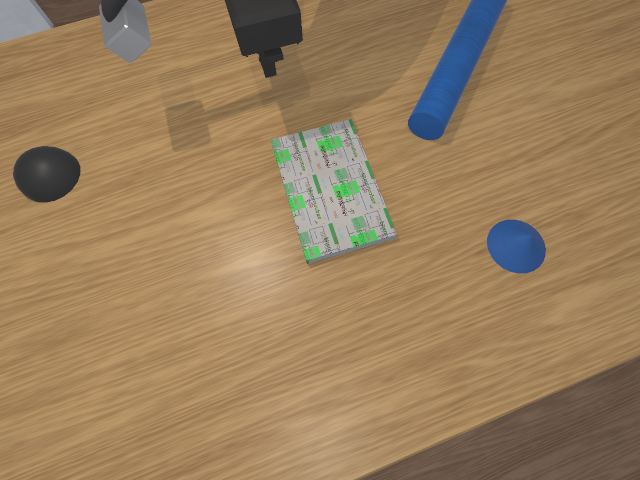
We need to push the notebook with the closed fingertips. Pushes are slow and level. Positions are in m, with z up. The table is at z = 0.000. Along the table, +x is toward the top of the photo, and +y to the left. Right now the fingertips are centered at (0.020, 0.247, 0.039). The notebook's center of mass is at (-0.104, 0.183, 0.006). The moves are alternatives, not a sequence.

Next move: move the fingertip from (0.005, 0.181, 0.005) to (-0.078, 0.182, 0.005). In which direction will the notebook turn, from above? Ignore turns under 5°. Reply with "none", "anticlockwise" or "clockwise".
none

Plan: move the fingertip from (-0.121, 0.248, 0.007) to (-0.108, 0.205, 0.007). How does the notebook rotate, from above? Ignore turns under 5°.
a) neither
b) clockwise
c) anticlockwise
a

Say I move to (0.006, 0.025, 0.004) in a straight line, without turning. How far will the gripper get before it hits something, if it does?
About 0.157 m
